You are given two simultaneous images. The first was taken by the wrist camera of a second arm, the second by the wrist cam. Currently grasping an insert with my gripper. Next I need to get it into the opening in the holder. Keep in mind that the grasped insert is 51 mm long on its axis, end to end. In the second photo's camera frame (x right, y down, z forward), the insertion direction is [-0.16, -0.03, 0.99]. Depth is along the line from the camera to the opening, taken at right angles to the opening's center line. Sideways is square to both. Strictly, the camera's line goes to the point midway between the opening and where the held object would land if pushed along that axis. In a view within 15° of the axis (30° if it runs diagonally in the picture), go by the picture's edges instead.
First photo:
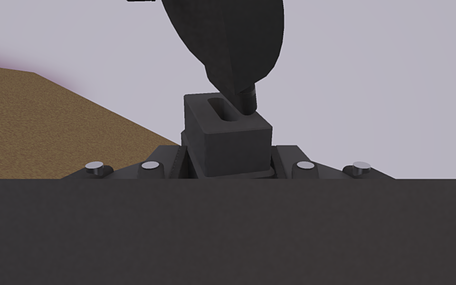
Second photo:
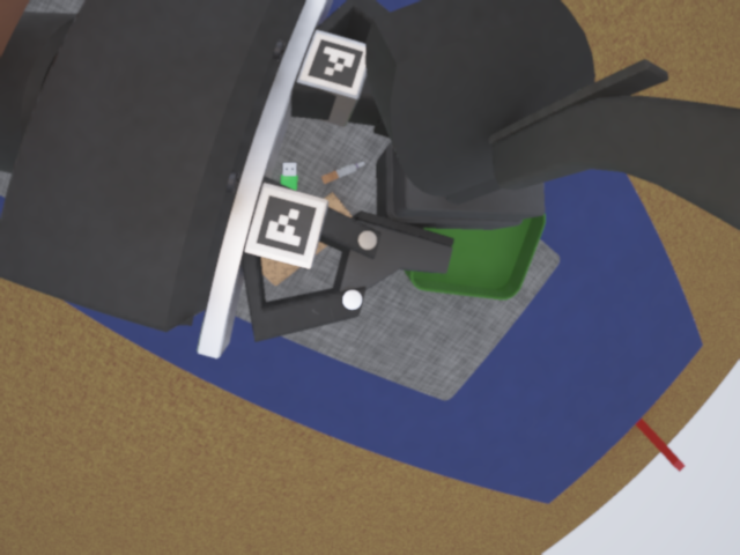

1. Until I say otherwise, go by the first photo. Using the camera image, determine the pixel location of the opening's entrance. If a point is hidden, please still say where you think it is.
[222, 108]
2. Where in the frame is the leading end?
[231, 93]
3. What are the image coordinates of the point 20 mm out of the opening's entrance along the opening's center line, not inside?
[223, 42]
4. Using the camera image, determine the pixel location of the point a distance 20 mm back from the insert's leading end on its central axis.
[221, 40]
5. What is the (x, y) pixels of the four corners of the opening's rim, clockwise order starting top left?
[205, 98], [222, 97], [243, 120], [223, 122]
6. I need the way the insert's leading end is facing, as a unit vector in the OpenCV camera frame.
[0.13, 0.58, 0.80]
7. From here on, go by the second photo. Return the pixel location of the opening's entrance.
[480, 173]
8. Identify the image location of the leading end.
[492, 181]
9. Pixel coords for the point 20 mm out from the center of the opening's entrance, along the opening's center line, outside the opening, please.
[520, 153]
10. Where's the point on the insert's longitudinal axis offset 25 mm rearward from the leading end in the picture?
[485, 120]
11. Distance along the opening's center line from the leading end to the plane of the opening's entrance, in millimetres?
5 mm
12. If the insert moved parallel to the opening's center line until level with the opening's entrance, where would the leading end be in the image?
[484, 185]
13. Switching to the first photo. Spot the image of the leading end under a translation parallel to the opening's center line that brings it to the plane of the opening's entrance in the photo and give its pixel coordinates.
[231, 106]
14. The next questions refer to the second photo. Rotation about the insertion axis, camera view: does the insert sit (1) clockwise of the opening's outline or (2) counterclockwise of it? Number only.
2
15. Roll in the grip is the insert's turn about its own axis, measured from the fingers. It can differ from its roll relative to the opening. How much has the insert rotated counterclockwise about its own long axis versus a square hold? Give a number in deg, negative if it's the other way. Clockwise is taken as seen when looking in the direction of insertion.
+20
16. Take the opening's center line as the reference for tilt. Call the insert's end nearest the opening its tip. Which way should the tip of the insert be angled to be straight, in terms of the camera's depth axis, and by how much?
Toward the camera, 19°
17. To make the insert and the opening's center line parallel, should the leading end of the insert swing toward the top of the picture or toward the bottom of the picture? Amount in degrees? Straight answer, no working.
26° up
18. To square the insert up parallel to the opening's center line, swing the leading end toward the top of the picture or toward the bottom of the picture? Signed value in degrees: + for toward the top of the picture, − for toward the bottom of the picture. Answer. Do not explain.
+26
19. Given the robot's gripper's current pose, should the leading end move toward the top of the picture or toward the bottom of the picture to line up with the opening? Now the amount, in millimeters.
3 mm up
